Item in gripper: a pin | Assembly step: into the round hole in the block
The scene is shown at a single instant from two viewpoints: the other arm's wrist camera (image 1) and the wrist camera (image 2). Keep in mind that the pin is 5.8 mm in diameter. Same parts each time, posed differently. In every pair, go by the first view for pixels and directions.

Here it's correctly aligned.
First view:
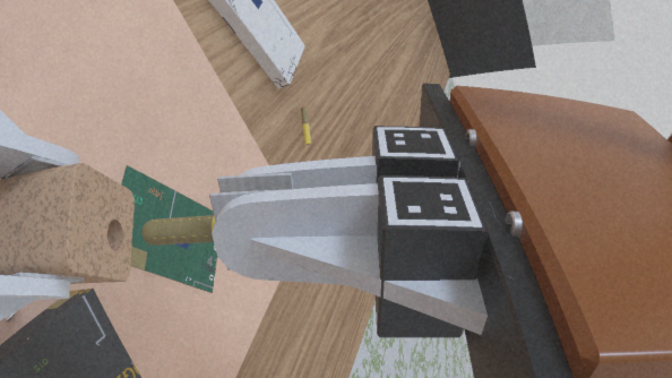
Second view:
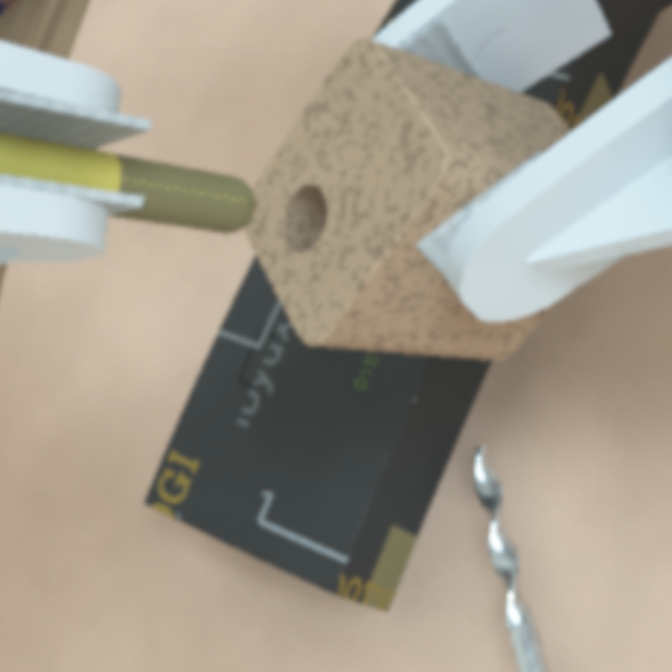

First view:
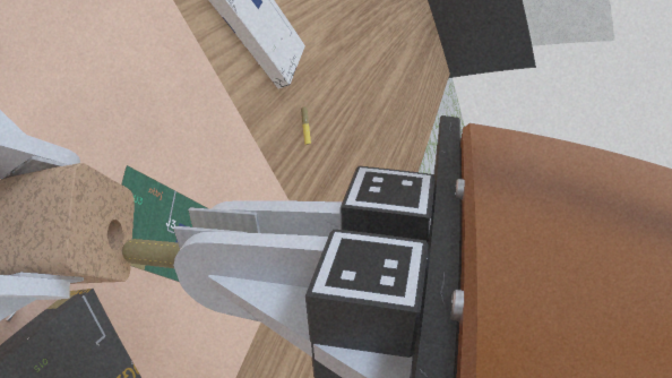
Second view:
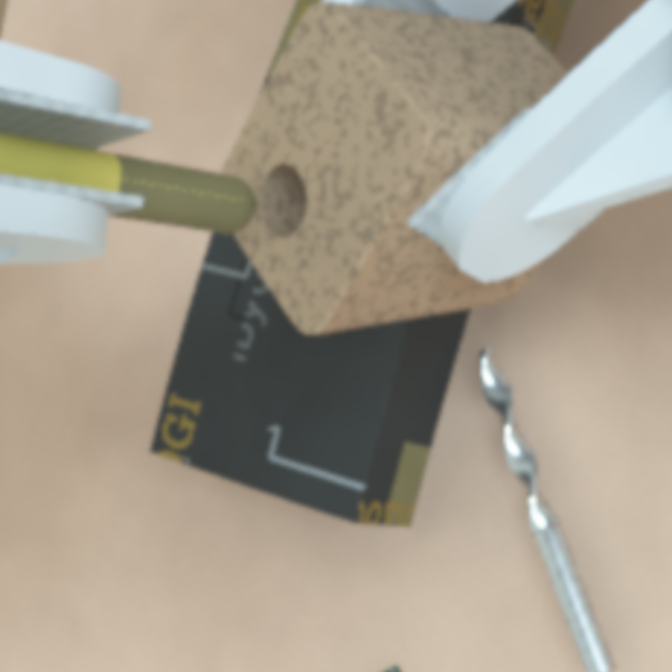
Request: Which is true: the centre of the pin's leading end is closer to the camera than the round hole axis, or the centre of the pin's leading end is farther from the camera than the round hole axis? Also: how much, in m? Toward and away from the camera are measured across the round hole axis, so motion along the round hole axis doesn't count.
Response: Farther, 0.0030 m
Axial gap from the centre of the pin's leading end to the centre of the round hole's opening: 0.0007 m

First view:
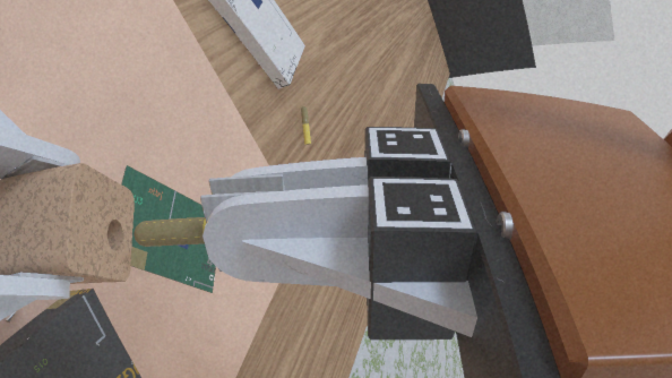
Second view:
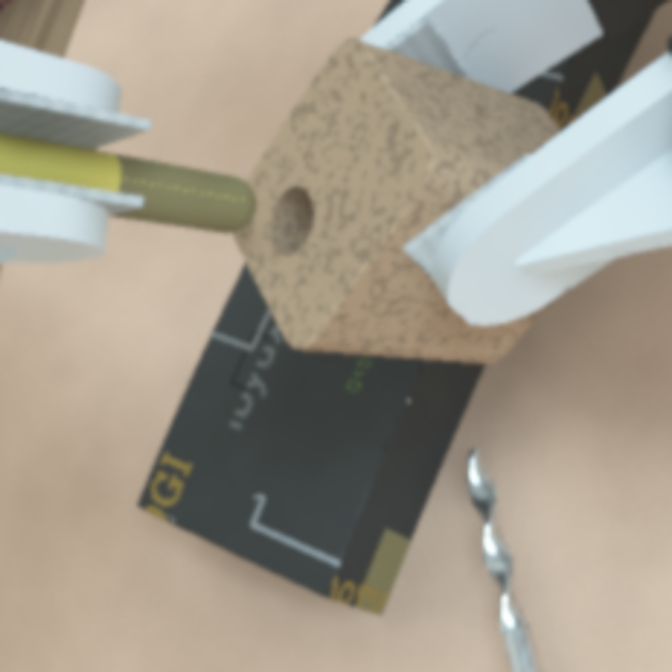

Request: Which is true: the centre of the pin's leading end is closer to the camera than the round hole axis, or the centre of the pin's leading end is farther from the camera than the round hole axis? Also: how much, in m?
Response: Closer, 0.0005 m
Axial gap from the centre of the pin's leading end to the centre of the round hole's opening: 0.0058 m

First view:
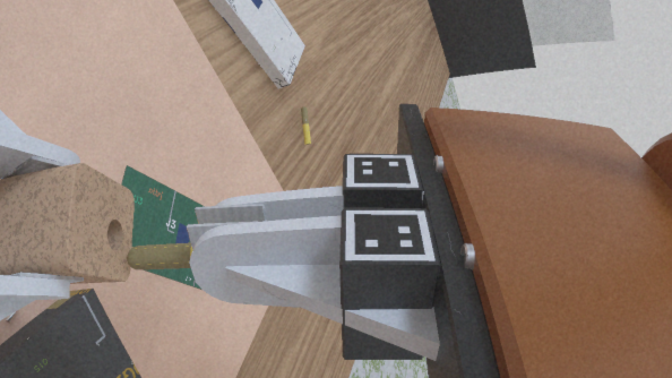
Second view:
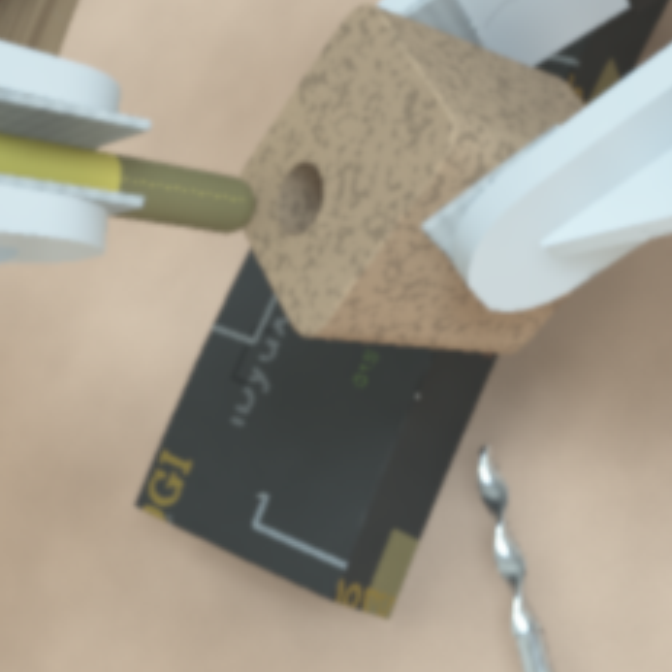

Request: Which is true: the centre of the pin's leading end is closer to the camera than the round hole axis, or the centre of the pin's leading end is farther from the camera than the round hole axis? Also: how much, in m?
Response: Farther, 0.0047 m
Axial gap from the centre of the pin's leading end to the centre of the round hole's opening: 0.0008 m

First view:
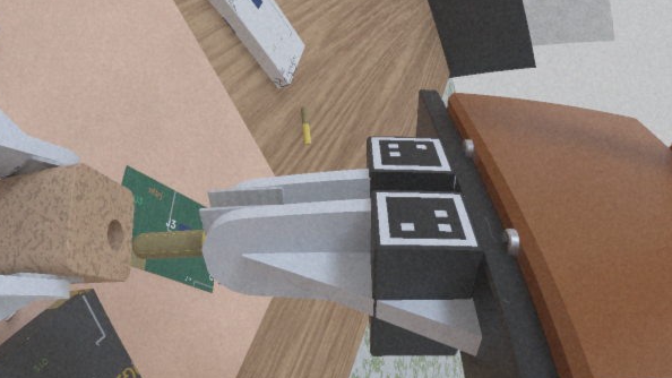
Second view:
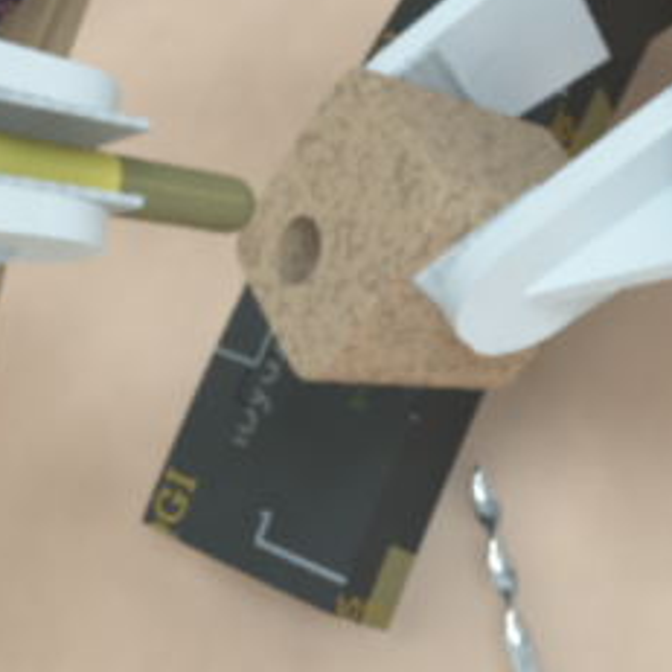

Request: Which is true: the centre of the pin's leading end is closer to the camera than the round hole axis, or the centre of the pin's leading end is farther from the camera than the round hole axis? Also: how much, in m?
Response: Closer, 0.0024 m
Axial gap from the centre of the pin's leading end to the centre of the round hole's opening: 0.0062 m
